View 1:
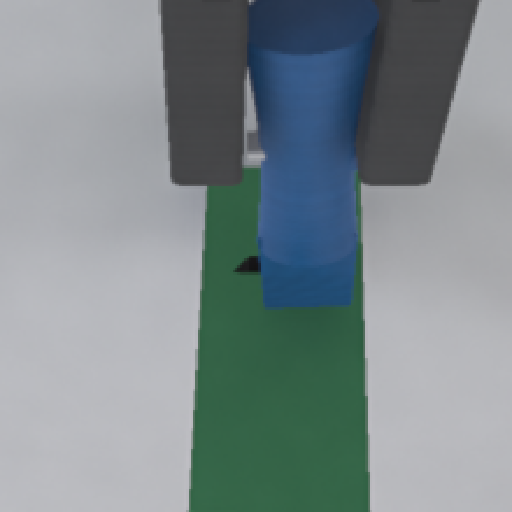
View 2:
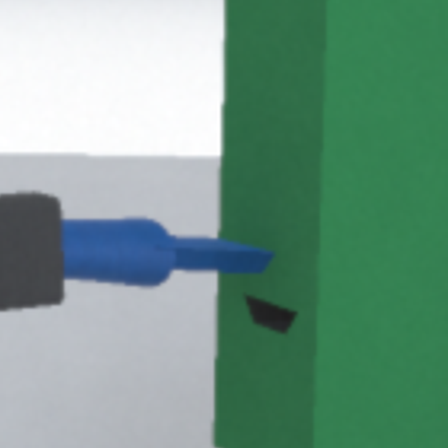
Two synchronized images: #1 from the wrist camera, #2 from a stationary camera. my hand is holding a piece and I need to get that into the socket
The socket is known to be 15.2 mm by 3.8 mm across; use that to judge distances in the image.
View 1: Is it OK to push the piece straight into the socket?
No. Swing the piece's back end 3° to the right and 7° away from the viewer, pivoting on its tip. Move the piece 5.9 mm to the left and 7.2 mm away from the viewer. Then push it straight in.
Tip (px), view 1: [307, 298]
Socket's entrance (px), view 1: [275, 264]
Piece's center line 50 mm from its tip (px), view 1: [307, 71]
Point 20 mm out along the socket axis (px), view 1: [280, 178]
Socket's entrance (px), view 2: [269, 315]
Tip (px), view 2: [246, 257]
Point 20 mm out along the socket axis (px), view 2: [144, 326]
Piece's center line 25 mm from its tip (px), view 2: [96, 250]
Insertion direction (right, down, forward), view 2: [0.88, -0.07, 0.46]
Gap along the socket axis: 0.8 mm
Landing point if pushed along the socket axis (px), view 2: [251, 256]
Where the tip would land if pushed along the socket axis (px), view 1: [307, 301]

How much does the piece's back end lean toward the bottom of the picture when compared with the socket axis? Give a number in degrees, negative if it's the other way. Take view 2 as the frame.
-6

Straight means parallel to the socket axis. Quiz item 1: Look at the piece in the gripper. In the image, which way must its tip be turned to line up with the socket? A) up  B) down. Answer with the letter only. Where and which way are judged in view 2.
A
